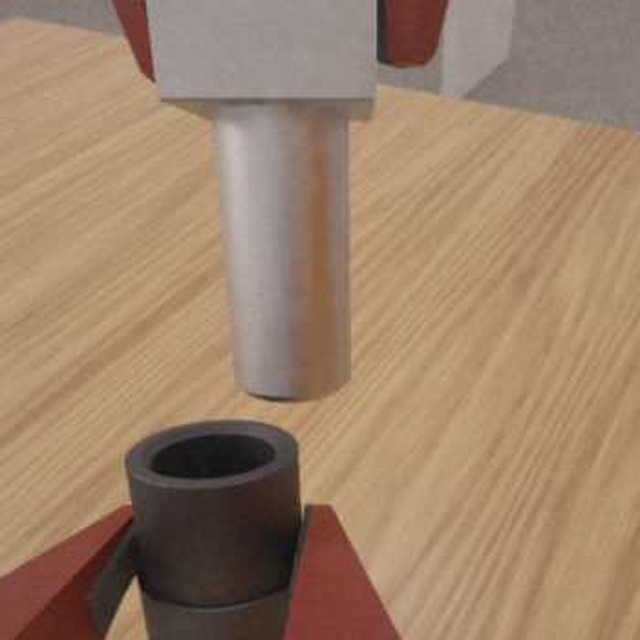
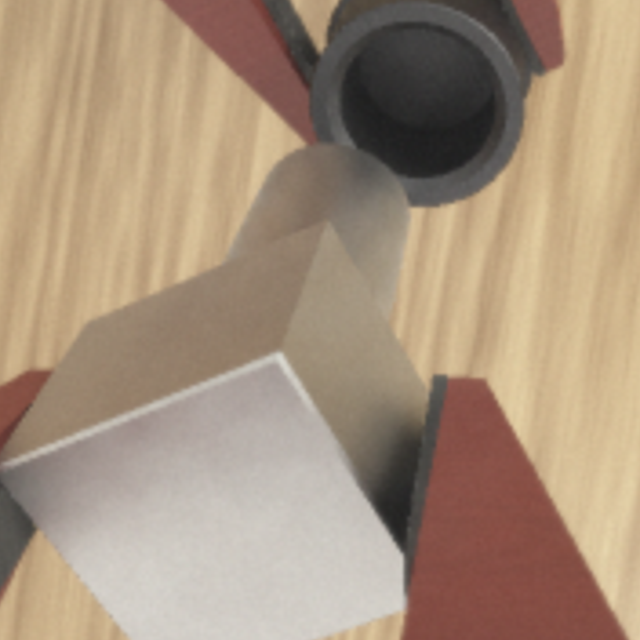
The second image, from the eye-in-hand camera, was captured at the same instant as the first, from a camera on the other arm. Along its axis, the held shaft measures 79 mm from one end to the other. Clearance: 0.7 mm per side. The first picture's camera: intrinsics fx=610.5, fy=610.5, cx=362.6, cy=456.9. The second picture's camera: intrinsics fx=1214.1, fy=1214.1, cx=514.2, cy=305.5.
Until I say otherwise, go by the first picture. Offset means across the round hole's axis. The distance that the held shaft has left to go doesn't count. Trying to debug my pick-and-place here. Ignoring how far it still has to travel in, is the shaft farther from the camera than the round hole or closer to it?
Farther
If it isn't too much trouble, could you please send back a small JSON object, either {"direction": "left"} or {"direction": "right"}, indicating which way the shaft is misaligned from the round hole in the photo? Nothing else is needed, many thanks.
{"direction": "right"}
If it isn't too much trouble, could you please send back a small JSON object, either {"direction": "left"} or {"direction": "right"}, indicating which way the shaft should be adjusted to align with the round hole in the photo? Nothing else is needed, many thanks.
{"direction": "left"}
